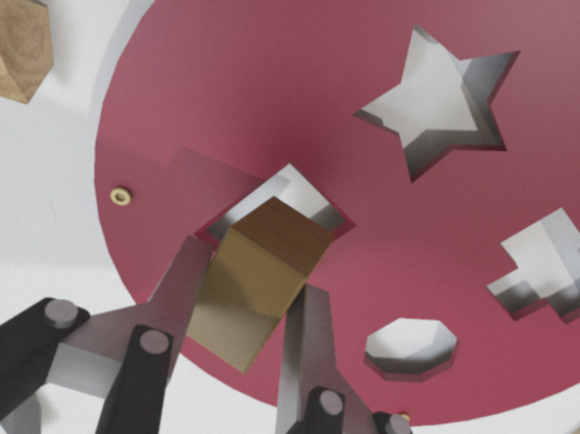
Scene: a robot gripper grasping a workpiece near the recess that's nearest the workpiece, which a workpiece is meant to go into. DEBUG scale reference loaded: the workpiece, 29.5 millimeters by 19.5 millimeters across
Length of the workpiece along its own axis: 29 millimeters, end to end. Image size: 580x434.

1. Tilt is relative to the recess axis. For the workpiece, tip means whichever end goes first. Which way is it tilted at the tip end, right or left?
right
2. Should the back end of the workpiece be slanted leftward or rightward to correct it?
It should be slanted rightward.
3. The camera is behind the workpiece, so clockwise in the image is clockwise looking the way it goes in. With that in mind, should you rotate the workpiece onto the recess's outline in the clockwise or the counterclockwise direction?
Rotate it in the clockwise direction.
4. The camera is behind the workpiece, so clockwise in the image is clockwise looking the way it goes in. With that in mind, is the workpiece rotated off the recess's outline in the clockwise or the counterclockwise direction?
It's rotated off in the counterclockwise direction.
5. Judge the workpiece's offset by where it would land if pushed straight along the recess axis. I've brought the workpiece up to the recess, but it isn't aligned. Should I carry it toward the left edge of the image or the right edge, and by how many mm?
The left edge, 2.6 mm
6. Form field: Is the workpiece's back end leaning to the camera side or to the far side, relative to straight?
The back end leans 14.6° to the camera side.
